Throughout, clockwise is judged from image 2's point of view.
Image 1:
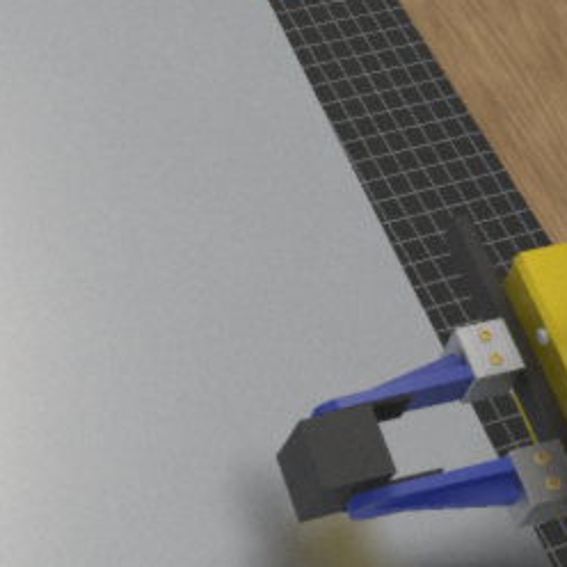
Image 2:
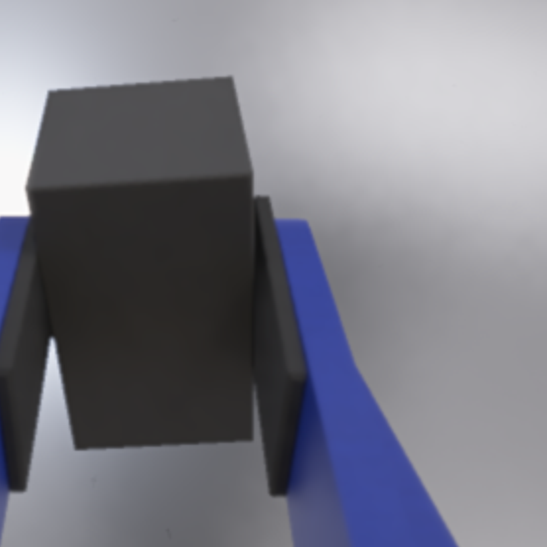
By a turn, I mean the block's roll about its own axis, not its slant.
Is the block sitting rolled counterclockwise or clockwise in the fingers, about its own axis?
counterclockwise
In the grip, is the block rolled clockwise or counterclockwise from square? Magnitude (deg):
5° counterclockwise
